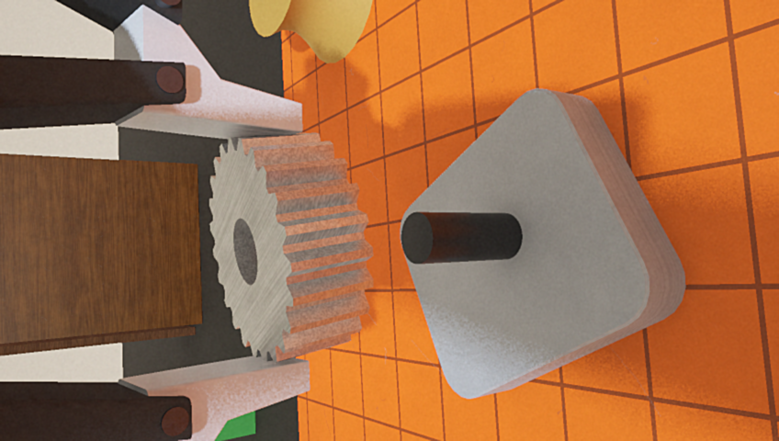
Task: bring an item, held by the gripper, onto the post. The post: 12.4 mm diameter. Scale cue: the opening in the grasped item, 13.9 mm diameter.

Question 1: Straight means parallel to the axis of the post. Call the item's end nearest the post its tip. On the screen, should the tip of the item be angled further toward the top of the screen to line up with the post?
No

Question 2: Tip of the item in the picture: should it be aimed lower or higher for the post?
lower

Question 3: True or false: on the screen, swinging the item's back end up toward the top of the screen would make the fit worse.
False

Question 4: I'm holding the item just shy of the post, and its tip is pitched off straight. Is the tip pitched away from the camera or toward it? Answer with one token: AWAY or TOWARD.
TOWARD

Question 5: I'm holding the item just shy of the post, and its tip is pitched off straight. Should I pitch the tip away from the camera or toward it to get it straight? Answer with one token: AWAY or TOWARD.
AWAY

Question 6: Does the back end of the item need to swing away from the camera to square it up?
No

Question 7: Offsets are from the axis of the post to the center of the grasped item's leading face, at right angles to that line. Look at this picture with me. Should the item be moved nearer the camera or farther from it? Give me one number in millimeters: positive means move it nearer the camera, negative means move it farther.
+4 mm

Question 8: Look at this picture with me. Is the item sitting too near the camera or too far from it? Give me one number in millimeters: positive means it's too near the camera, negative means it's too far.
-4 mm

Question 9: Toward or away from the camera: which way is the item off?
Away from the camera
